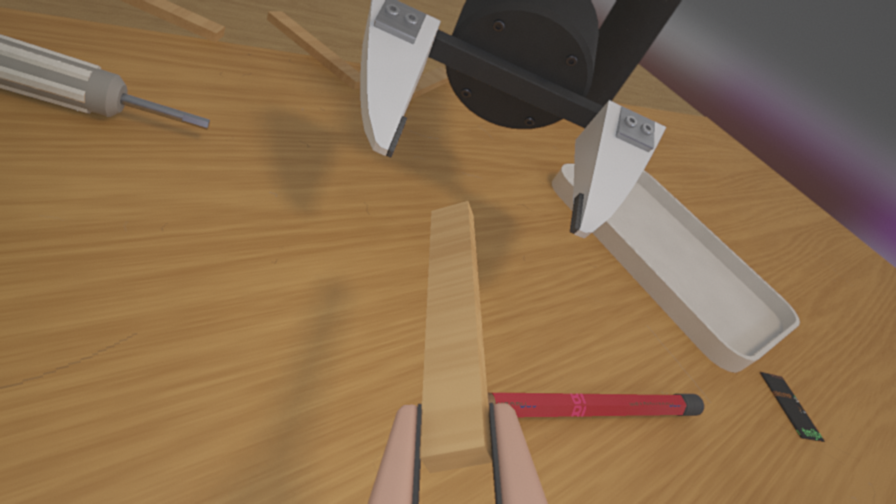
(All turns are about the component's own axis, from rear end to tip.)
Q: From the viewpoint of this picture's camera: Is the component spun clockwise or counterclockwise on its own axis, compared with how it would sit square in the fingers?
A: Counterclockwise

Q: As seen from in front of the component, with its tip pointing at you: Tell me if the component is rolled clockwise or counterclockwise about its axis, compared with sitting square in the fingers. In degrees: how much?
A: Clockwise, 17 deg

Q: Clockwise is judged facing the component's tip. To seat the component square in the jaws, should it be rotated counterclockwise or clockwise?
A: Counterclockwise

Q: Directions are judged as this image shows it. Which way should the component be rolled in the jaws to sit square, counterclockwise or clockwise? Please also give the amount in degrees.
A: Clockwise, 17 deg
